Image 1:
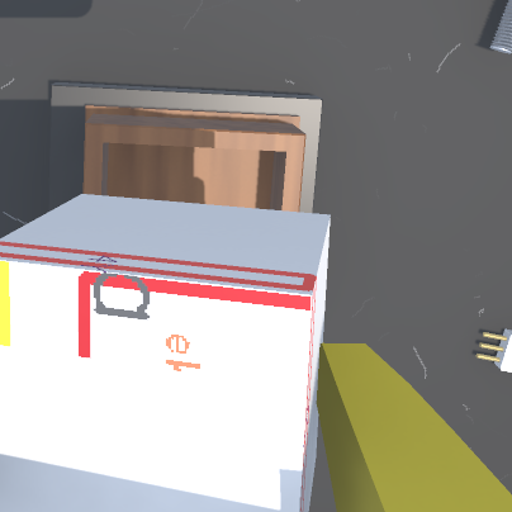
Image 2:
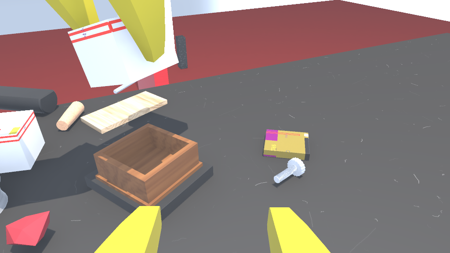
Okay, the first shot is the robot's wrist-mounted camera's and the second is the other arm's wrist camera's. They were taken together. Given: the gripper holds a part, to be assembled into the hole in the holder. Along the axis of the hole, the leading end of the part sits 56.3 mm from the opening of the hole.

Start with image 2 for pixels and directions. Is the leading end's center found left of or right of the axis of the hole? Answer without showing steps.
right

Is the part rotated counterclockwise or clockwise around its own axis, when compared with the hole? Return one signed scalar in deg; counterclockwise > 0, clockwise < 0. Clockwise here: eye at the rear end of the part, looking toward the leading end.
2

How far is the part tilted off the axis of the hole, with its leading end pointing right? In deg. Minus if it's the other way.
10

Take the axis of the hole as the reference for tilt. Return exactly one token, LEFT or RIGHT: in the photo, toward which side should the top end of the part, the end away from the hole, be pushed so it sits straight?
RIGHT

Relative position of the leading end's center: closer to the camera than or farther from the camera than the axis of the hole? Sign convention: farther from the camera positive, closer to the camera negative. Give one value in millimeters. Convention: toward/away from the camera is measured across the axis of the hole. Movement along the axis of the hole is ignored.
1

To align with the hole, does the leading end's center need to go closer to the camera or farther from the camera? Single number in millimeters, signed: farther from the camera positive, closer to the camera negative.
-1

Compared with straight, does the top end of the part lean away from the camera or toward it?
away

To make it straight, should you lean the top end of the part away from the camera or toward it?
toward

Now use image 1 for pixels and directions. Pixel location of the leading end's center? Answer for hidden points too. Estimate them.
[197, 323]

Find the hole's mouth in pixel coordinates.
[190, 235]

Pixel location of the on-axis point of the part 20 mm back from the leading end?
[163, 379]

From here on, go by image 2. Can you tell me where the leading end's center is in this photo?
[135, 74]

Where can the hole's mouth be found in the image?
[146, 148]

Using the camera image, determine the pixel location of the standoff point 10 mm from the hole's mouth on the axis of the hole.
[144, 136]

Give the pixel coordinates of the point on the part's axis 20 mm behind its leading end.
[124, 44]

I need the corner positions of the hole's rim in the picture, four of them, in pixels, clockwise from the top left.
[102, 152], [147, 126], [189, 143], [144, 175]

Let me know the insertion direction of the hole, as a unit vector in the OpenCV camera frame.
[0.01, 0.86, 0.51]

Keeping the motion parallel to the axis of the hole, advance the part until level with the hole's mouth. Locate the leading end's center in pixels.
[147, 146]

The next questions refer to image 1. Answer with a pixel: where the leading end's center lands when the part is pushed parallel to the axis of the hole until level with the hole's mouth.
[187, 229]
